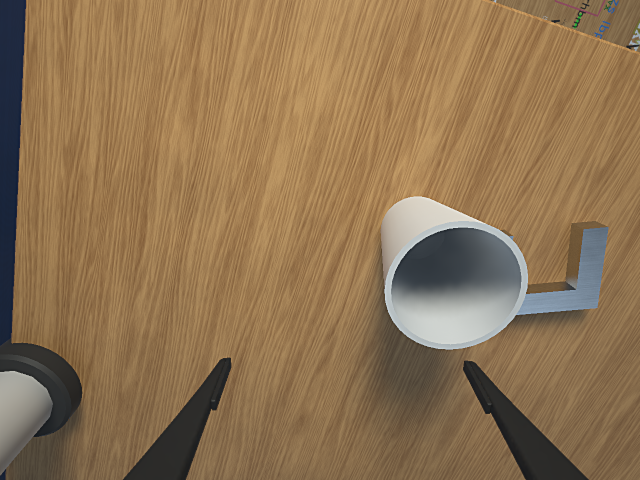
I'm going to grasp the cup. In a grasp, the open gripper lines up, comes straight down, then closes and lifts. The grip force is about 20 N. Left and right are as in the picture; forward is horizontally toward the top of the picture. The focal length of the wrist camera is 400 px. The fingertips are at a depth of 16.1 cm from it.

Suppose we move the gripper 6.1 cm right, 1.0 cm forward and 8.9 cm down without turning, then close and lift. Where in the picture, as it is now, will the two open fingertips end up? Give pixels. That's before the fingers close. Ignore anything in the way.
[364, 256] and [519, 258]

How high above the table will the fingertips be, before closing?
7.8 cm

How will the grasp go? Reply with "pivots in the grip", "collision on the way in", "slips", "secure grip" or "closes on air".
secure grip
